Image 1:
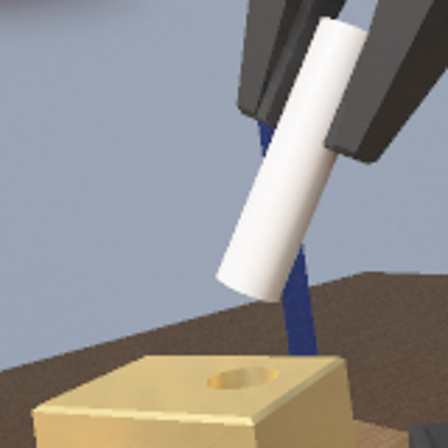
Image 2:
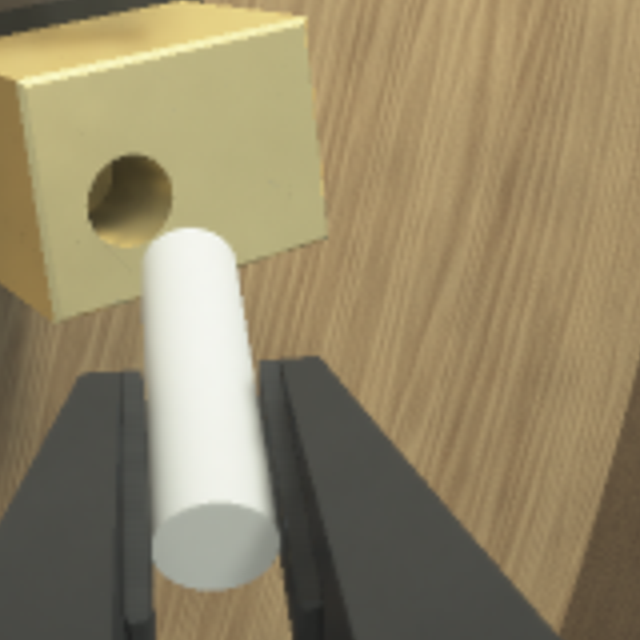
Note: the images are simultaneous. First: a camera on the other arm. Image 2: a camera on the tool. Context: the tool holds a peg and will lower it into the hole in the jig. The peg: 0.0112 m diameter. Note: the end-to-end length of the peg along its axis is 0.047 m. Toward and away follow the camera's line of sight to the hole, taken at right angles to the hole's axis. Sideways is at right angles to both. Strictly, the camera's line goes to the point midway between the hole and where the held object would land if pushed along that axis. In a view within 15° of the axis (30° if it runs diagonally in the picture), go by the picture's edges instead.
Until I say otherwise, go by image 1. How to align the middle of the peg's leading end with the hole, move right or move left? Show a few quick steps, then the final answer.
Tip at (247, 288), hole at (242, 377)
Gap along the axis ≈ 13.6 mm
Pushed straight in, it lands at (258, 368)
Its miss has a component of 17.5 px right
Scale that way ≈ 6.01 px/mm
Offset = 17.5 / 6.01 = 2.9 mm
=> left
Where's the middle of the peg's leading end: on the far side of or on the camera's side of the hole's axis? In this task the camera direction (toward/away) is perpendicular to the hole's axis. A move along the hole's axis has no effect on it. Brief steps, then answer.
Image 1: tip at (247, 288), hole at (242, 377)
Image 2: tip at (188, 268), hole at (130, 201)
Let g be the gap along the axis, d the offset away from image 1's camera, and s the offset to the right in image 1
s ≈ 2.9 mm
In image 1 it looks 14.4 mm out along the axis: 0.97 g + 0.26 d = 14.4
In image 2 it looks 9.6 mm out along the axis: 0.49 g + 0.81 d - 0.32 s = 9.6
Solving: g = 13.6 mm, d = 4.8 mm
=> far side
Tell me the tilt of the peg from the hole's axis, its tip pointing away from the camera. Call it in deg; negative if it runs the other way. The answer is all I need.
4
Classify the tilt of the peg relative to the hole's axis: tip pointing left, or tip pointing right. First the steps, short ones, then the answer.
Tip at (247, 288)
30 mm back along its center line: (314, 123)
If it were straight, that would be at (223, 112)
The difference has a component of 88.4 px right
At about 5.94 px/mm, that's 88.4 / 5.94 = 14.9 mm
Its tail end leans asin(14.9 / 30) = 30° that way, so its tip points left
=> left
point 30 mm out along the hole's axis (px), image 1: (217, 196)
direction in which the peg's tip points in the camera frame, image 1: [-0.37, 0.93, 0.06]
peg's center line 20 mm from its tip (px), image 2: (198, 370)
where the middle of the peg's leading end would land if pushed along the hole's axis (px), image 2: (137, 242)
